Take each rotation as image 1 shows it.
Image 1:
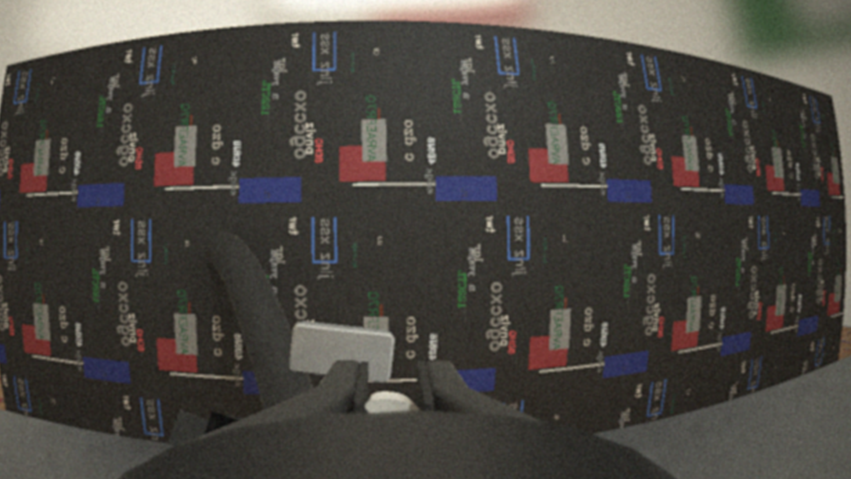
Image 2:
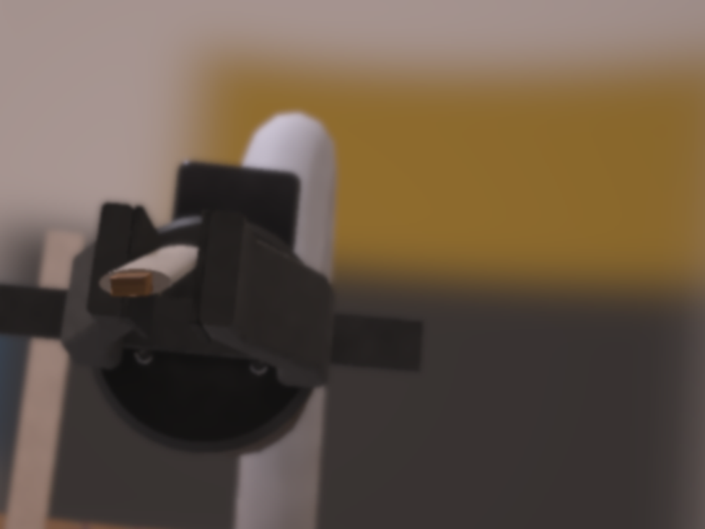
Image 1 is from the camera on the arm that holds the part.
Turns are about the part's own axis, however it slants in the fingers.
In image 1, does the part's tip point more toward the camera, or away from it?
Away
